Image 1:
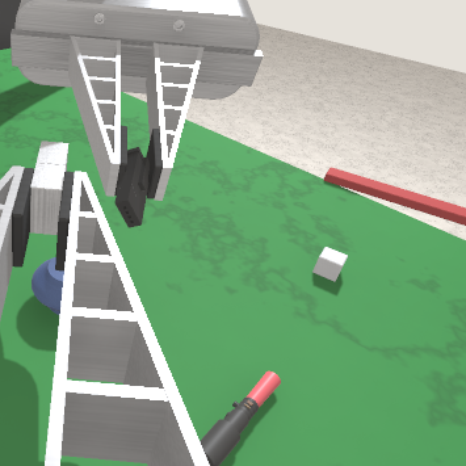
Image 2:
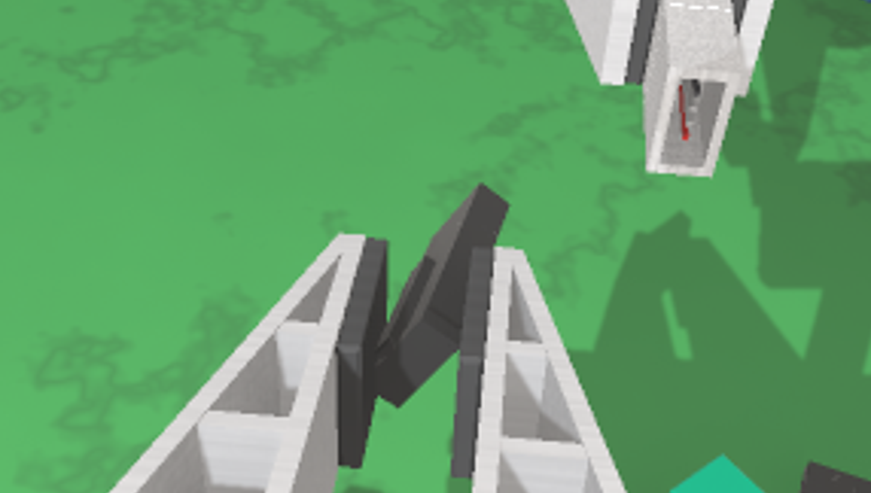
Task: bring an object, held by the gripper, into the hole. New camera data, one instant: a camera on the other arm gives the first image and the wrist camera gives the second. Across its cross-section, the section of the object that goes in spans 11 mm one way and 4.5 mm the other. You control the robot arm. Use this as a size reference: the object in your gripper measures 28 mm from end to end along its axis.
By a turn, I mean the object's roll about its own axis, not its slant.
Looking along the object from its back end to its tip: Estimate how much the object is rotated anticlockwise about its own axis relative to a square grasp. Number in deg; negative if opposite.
-31
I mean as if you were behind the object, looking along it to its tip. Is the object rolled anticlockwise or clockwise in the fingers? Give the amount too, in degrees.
Clockwise, 31°
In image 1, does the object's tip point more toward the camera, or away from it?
Toward
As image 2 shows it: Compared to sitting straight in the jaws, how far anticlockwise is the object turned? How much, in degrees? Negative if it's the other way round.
-31
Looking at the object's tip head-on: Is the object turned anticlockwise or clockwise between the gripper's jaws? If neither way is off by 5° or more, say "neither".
Anticlockwise
